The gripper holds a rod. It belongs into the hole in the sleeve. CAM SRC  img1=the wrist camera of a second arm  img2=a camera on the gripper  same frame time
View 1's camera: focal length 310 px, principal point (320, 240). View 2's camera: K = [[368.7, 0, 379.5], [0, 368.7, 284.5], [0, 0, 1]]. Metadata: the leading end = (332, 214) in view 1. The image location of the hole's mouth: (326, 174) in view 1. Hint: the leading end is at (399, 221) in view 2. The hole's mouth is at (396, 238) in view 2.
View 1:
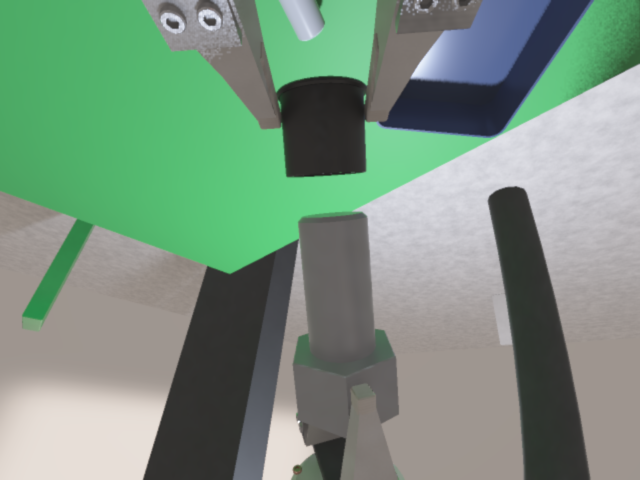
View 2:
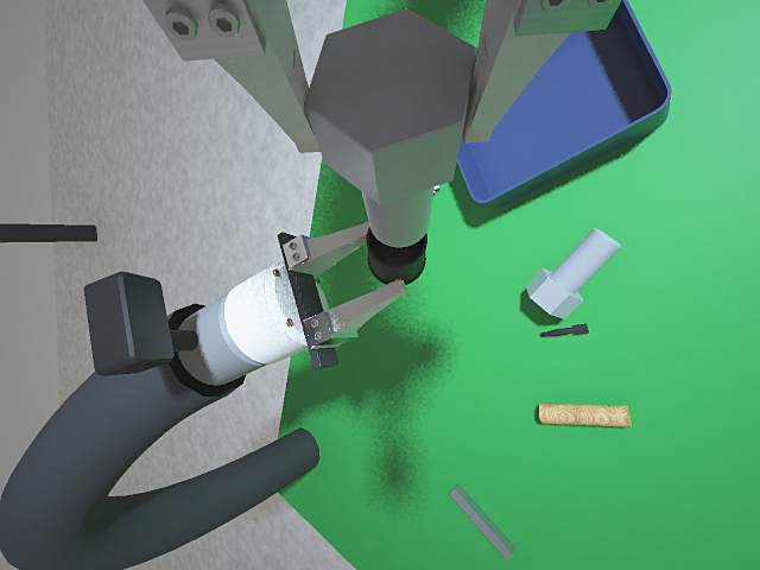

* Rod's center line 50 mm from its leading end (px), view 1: (340, 322)
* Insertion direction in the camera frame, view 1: [-0.06, -0.98, -0.17]
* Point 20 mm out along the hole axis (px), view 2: (396, 222)
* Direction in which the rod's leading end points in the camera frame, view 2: [0.08, 0.29, 0.95]
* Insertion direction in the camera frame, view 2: [0.04, 0.28, 0.96]
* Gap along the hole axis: 16.9 mm
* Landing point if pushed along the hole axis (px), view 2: (399, 234)
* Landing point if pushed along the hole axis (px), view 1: (329, 174)

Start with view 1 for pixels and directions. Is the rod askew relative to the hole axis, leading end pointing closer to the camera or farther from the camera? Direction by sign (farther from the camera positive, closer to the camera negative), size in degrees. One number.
2

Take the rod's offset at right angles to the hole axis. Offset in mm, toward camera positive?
-2.2 mm

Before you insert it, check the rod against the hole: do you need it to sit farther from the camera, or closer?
Closer

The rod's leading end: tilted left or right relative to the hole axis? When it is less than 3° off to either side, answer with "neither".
neither

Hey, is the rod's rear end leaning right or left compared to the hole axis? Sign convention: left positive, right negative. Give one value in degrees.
-1

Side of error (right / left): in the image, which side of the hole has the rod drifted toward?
Right

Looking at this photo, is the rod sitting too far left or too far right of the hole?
It's sitting too far right.

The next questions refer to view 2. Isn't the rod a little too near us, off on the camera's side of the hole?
No

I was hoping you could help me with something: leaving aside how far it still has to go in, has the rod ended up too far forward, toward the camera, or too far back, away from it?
back
